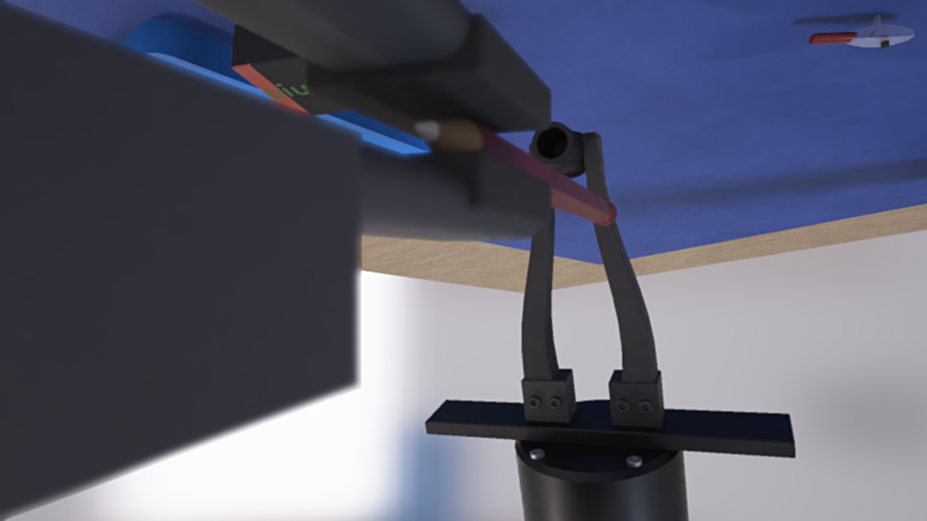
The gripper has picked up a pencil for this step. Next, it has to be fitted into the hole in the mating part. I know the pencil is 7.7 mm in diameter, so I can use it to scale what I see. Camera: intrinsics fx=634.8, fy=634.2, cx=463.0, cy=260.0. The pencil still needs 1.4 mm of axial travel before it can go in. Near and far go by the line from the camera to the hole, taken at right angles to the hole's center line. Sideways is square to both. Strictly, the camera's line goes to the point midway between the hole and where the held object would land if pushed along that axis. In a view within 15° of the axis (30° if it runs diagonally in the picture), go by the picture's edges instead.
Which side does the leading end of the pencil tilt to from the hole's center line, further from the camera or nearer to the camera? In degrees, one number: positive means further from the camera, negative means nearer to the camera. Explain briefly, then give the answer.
Leading end at (604, 213)
50 mm back along its center line: (572, 198)
If it were straight, that would be at (560, 195)
The difference has a component of 11.8 px nearer to the camera
At about 4.11 px/mm, that's 11.8 / 4.11 = 2.9 mm
Its back end leans asin(2.9 / 50) = 3° that way, so its leading end points further from the camera
Final answer: 3

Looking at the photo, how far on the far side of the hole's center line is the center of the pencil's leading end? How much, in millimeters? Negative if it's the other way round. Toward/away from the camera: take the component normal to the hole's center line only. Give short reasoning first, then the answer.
Leading end at (604, 213), hole at (552, 142)
Gap along the axis ≈ 1.4 mm
Pushed straight in, it lands at (605, 213)
Its miss has a component of 81.8 px nearer to the camera
Scale that way ≈ 3.06 px/mm
Offset = 81.8 / 3.06 = 26.7 mm
Final answer: -26.7
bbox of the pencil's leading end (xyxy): [595, 204, 614, 222]
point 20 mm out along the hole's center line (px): (532, 130)
